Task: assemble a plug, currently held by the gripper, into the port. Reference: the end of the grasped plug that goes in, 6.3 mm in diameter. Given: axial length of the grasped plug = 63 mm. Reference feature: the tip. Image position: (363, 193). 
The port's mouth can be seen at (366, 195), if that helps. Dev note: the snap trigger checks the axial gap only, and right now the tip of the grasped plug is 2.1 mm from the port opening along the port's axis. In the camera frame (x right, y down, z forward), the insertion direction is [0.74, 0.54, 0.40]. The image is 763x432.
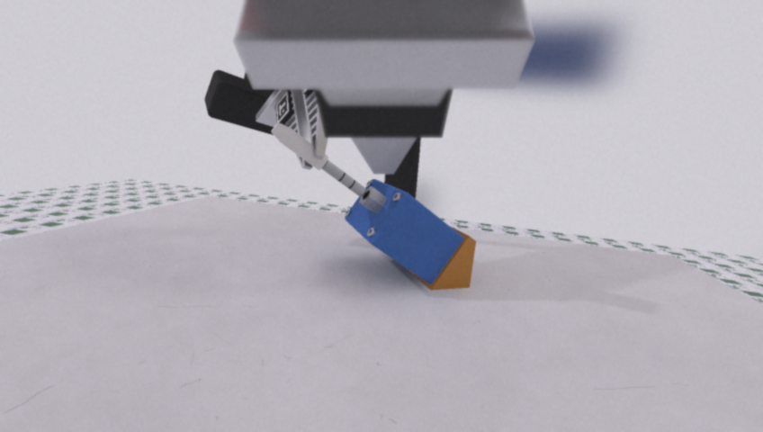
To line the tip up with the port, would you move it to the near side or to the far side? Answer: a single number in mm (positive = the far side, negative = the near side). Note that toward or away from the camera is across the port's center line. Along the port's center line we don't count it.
0.0

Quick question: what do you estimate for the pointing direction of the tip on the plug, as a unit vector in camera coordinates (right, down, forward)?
[0.74, 0.54, 0.40]

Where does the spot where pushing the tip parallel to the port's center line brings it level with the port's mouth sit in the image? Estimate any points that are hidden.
(366, 195)

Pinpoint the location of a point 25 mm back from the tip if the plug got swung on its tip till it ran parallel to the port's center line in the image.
(330, 168)
